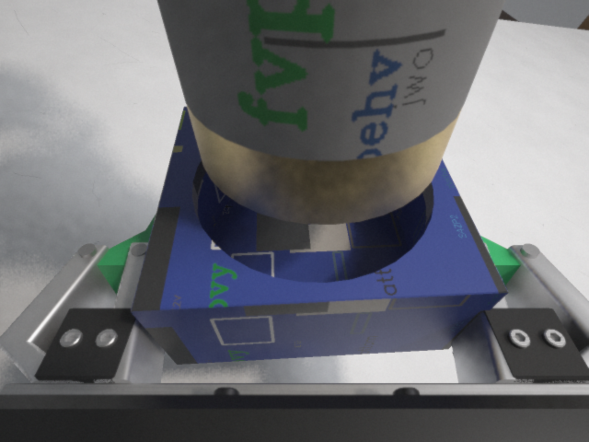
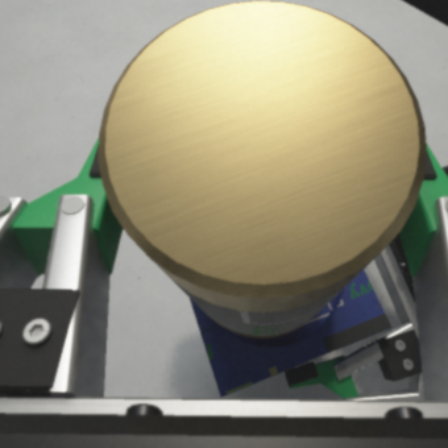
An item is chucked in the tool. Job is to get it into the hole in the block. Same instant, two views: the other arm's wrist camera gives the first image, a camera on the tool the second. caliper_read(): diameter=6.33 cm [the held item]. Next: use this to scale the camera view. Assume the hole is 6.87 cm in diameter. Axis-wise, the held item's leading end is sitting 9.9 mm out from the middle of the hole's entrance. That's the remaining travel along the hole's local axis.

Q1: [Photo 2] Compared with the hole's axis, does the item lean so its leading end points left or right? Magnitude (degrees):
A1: right, 1°
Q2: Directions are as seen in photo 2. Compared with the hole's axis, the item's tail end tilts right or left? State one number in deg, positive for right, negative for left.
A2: -1
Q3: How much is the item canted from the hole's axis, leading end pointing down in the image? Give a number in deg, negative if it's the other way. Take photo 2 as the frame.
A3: -1
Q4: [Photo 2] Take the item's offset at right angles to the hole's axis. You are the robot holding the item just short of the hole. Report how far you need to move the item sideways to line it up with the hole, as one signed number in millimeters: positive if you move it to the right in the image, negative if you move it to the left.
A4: +4.2 mm
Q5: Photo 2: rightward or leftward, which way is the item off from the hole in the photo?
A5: leftward
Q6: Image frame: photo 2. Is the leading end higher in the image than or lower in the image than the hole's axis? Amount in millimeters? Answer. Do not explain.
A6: higher, 0.1 mm
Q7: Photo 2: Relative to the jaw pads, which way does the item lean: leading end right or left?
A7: right
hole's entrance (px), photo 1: [312, 177]
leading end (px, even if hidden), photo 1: [318, 140]
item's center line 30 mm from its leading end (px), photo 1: [324, 22]
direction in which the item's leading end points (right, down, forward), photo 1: [0.01, 0.65, 0.76]
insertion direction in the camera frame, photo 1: [-0.01, 0.63, 0.78]
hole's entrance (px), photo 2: [269, 265]
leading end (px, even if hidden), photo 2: [260, 260]
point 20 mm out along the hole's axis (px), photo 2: [271, 255]
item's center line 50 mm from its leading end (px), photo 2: [260, 230]
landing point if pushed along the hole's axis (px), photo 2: [260, 265]
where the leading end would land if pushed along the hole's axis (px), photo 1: [316, 167]
